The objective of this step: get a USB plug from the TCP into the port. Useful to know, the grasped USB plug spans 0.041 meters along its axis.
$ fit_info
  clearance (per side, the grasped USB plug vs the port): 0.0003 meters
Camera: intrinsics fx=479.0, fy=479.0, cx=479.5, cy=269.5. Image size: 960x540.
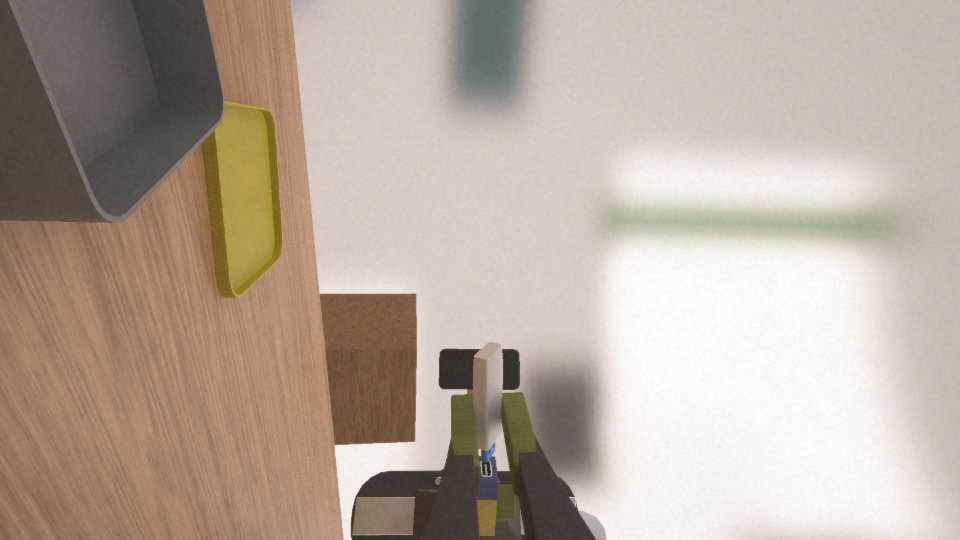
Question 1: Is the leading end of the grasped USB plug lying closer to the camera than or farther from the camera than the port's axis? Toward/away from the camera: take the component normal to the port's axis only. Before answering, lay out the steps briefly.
Leading end at [488, 455], port at [486, 468]
Gap along the axis ≈ 8.8 mm
Pushed straight in, it lands at [487, 476]
Its miss has a component of 8.5 px closer to the camera
Scale that way ≈ 1.86 px/mm
Offset = 8.5 / 1.86 = 4.6 mm
=> closer

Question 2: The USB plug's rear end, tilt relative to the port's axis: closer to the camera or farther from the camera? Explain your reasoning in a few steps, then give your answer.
If it were straight, the USB plug would be seen about 53° from end-on
It's seen about 51° from end-on
Its rear end leans 53 - 51 = 2° closer to the camera, so its leading end points farther from the camera
=> closer

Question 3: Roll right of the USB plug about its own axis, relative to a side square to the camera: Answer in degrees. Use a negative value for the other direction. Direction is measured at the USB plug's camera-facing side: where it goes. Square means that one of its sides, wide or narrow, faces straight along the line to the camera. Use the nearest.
-26

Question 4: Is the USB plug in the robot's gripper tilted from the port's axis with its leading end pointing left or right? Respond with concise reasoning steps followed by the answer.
Leading end at [488, 455]
30 mm back along its center line: [488, 380]
If it were straight, that would be at [493, 379]
The difference has a component of 5.3 px left
At about 2.99 px/mm, that's 5.3 / 2.99 = 1.8 mm
Its rear end leans asin(1.8 / 30) = 3° that way, so its leading end points right
=> right

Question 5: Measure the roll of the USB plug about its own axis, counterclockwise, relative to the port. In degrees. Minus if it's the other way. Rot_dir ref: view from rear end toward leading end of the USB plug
-30

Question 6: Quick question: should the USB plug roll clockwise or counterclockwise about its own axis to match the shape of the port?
counterclockwise

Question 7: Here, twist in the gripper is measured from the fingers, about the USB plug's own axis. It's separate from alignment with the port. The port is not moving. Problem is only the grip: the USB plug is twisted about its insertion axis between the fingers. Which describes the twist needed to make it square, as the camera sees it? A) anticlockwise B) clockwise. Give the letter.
A

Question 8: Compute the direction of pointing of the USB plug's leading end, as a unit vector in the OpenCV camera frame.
[0.01, 0.95, 0.31]

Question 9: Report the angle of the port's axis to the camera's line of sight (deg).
52 degrees

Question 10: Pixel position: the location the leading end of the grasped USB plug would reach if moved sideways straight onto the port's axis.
[487, 447]
